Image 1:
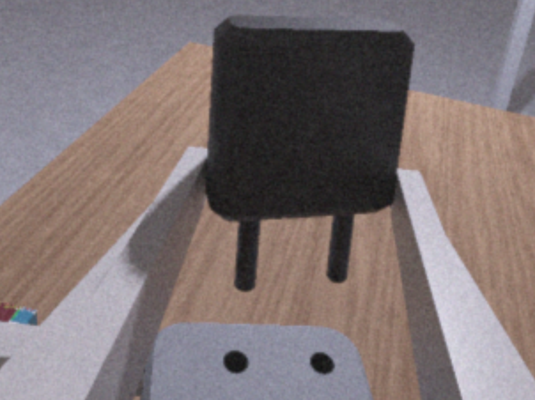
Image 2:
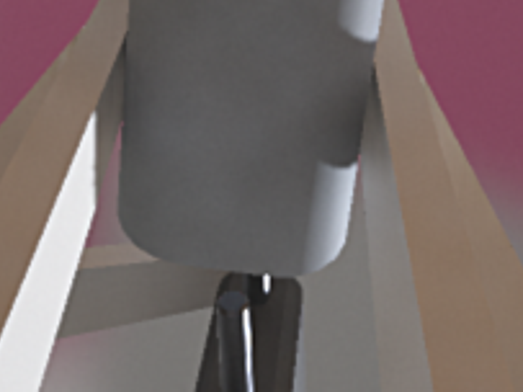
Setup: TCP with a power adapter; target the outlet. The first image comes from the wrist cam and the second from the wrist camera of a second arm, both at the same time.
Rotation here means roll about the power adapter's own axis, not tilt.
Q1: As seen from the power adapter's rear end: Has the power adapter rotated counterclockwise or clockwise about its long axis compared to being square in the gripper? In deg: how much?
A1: counterclockwise, 17.7°
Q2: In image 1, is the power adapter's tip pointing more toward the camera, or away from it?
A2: away
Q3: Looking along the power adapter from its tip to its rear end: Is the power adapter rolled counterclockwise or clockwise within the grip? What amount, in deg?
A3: clockwise, 17.7°
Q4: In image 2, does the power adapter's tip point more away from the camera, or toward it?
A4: toward
